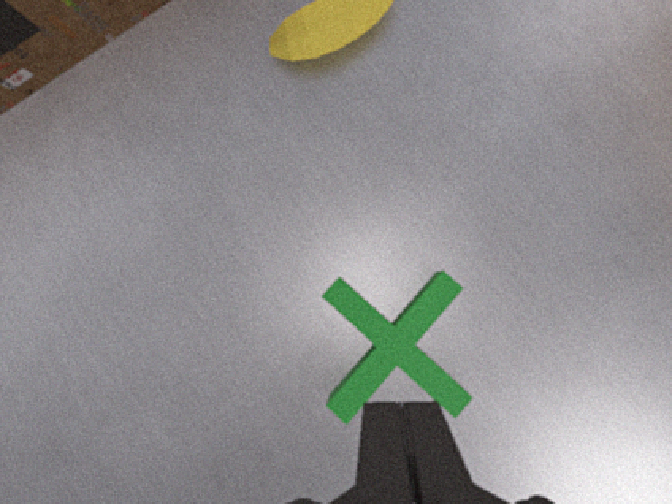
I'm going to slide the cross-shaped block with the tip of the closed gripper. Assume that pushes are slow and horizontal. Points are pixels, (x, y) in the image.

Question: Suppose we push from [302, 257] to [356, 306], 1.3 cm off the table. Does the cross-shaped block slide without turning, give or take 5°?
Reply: Yes.
